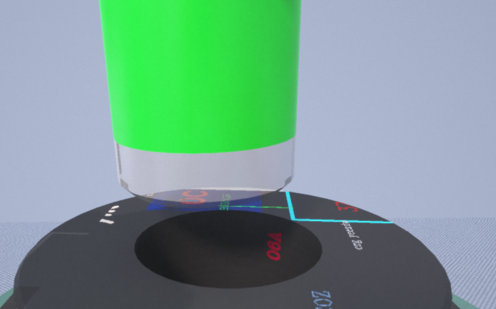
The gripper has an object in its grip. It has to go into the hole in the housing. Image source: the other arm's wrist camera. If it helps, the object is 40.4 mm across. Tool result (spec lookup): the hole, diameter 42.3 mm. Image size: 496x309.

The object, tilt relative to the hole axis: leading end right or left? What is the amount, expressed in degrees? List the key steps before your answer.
Leading end at (206, 180)
30 mm back along its center line: (202, 44)
If it were straight, that would be at (205, 44)
The difference has a component of 3.2 px left
At about 4.73 px/mm, that's 3.2 / 4.73 = 0.7 mm
Its tail end leans asin(0.7 / 30) = 1° that way, so its leading end points right
Answer: Right, 1 degree

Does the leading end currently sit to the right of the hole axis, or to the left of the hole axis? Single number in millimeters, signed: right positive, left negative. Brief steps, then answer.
Leading end at (206, 180), hole at (227, 241)
Gap along the axis ≈ 12.4 mm
Pushed straight in, it lands at (207, 229)
Its miss has a component of 20.5 px left
Scale that way ≈ 4.23 px/mm
Offset = 20.5 / 4.23 = 4.8 mm
Answer: -4.8

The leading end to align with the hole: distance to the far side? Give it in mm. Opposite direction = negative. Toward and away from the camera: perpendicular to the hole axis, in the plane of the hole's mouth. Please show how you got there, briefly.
Leading end at (206, 180), hole at (227, 241)
Gap along the axis ≈ 12.4 mm
Pushed straight in, it lands at (207, 229)
Its miss has a component of 12.0 px to the far side
Scale that way ≈ 1.68 px/mm
Offset = 12.0 / 1.68 = 7.1 mm
Answer: -7.1
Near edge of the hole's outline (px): (230, 288)
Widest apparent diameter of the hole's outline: 187 px
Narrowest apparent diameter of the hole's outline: 78 px
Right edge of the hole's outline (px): (319, 241)
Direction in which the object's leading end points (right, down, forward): [0.03, 0.94, 0.35]
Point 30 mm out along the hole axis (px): (228, 108)
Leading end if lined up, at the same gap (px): (228, 189)
